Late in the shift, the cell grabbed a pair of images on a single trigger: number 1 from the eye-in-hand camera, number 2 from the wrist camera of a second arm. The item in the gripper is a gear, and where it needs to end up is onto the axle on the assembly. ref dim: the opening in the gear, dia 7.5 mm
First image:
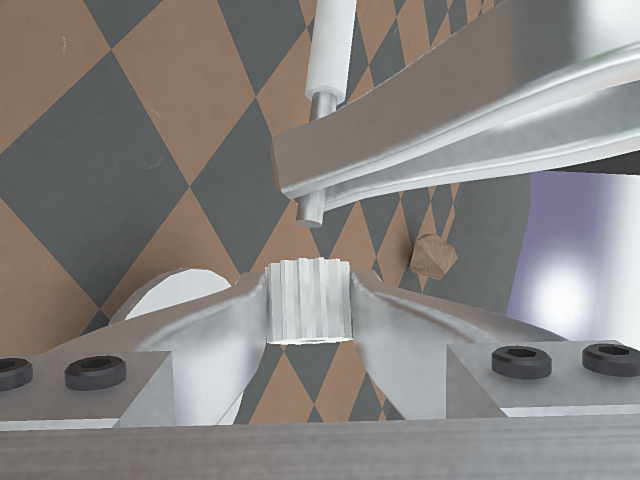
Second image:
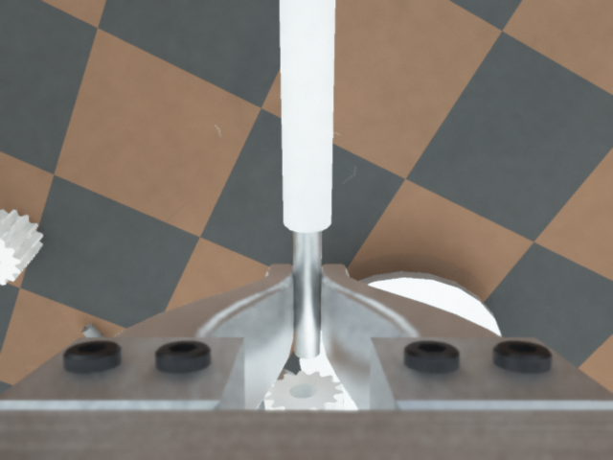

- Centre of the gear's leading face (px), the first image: (307, 266)
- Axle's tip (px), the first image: (308, 223)
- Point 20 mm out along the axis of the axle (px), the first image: (299, 298)
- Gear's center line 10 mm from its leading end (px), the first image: (309, 305)
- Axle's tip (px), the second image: (307, 351)
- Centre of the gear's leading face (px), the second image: (303, 390)
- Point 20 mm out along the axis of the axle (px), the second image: (307, 410)
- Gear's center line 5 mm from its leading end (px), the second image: (304, 407)
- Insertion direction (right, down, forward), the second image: [0.00, -0.92, -0.40]
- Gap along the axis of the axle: 11.7 mm
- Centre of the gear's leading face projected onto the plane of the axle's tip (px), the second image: (303, 355)
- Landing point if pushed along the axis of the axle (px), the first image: (313, 222)
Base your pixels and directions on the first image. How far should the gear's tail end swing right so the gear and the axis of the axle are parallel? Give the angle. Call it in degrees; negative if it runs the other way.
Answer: -9
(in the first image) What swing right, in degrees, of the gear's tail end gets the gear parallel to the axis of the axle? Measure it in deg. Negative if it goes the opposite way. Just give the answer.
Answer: -9
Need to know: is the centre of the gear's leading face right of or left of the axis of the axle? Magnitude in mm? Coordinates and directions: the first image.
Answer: 1.1 mm right
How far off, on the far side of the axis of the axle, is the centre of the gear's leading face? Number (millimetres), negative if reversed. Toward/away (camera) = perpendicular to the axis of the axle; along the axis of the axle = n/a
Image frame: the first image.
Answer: -1.8
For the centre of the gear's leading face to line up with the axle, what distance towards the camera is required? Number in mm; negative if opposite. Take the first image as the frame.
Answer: -1.8
